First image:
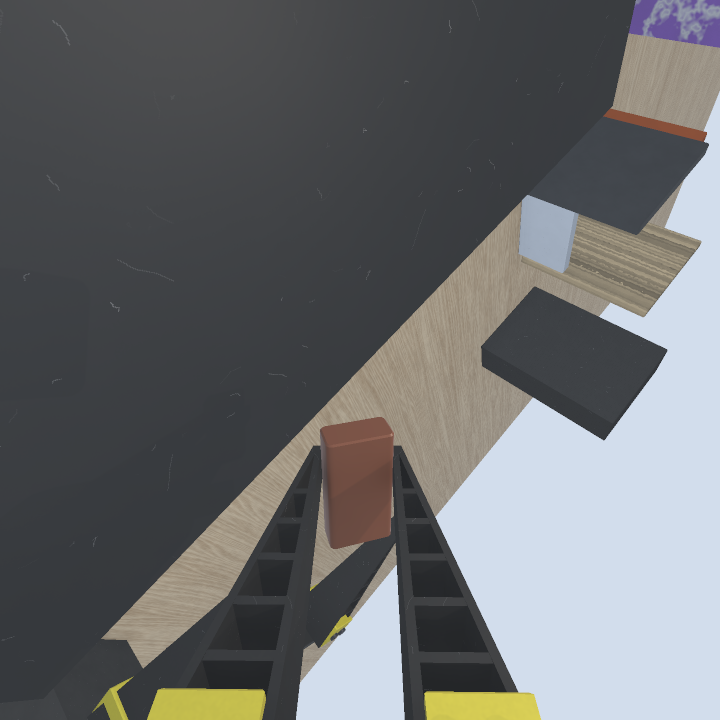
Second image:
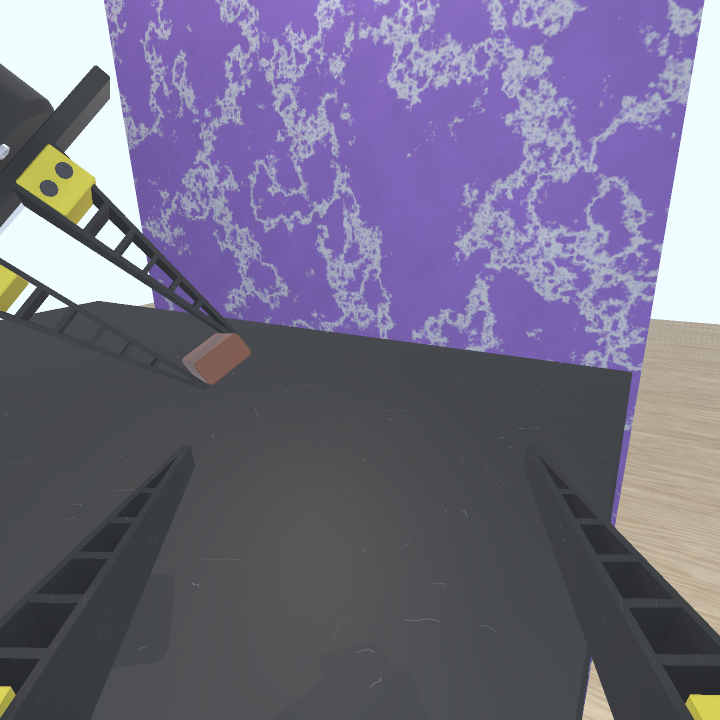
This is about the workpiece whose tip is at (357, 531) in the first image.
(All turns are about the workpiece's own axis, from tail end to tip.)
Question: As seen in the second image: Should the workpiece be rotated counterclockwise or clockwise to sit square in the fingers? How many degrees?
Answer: Counterclockwise, 18°
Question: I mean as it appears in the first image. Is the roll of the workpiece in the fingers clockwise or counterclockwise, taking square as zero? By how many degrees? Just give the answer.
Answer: Counterclockwise, 18°
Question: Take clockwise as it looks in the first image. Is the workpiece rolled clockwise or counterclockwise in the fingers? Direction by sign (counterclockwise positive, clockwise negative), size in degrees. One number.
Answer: 18
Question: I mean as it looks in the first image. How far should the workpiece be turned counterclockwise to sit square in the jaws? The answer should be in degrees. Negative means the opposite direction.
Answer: -18
